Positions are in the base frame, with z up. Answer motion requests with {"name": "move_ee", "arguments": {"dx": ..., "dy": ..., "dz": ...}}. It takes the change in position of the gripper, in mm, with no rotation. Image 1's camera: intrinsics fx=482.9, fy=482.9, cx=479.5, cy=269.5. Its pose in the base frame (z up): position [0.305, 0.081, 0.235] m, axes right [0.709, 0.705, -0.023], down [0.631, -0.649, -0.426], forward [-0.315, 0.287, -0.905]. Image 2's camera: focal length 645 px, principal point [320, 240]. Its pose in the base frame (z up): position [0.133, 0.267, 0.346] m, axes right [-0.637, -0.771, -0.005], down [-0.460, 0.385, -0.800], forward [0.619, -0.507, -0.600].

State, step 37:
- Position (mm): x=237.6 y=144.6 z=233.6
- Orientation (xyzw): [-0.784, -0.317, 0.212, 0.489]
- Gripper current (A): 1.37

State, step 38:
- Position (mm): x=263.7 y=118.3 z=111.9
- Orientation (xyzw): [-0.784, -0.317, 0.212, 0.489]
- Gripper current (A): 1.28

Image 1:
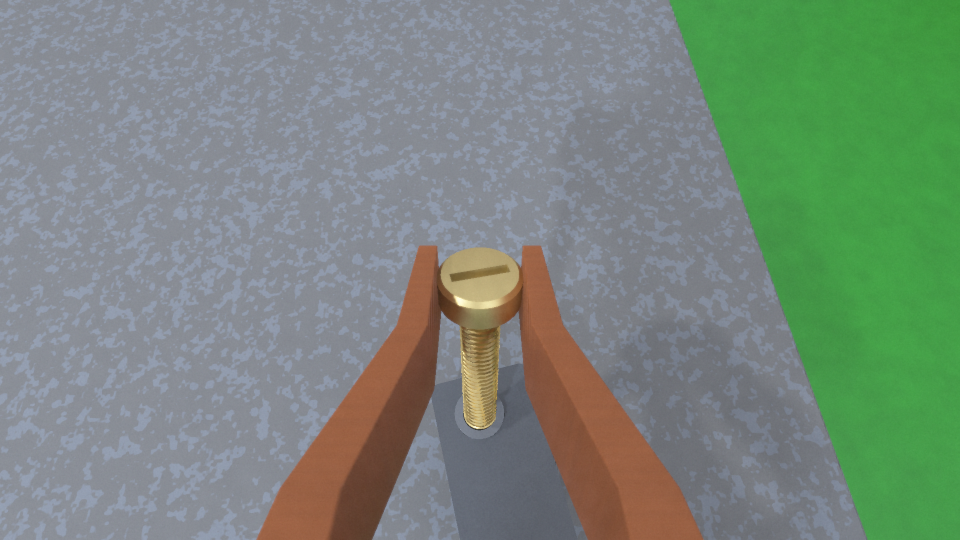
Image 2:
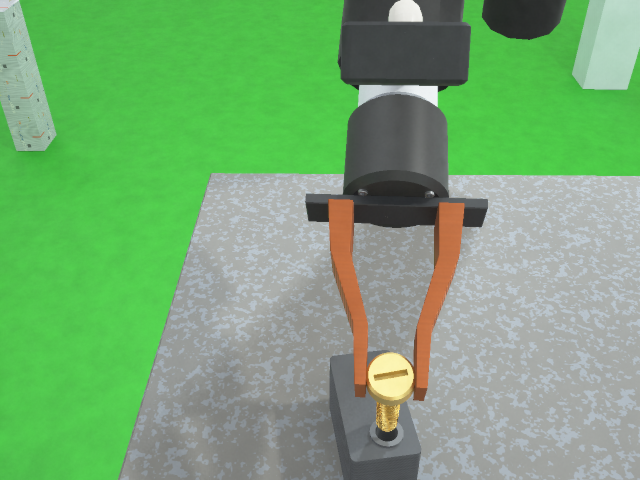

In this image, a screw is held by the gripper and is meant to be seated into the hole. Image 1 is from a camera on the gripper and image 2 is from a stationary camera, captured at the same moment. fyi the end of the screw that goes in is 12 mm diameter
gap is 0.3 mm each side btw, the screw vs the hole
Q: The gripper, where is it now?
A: x=263.7 y=118.3 z=111.9
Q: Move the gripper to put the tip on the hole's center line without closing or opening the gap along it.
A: {"name": "move_ee", "arguments": {"dx": -1.5, "dy": 1.0, "dz": 0.0}}
